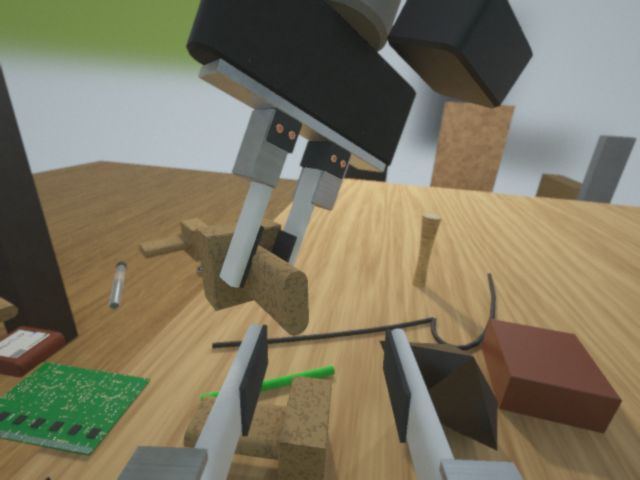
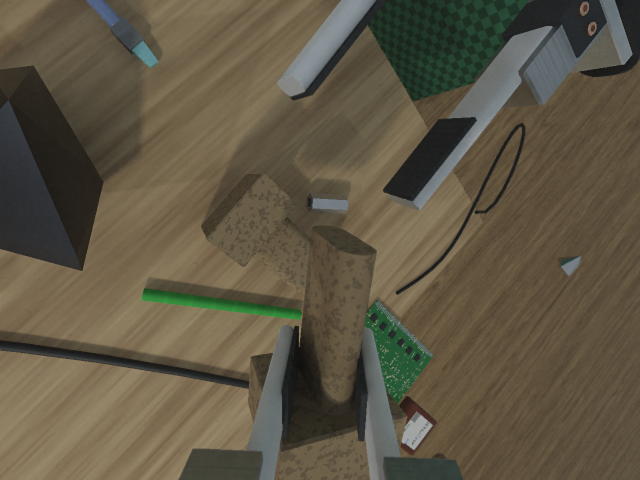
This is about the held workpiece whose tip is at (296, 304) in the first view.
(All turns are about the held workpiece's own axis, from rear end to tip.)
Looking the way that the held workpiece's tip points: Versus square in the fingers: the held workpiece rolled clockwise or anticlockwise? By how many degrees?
25 deg clockwise
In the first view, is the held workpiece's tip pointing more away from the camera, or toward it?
toward
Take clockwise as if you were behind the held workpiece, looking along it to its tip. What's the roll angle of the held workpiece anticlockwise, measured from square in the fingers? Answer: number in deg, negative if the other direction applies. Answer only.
-25
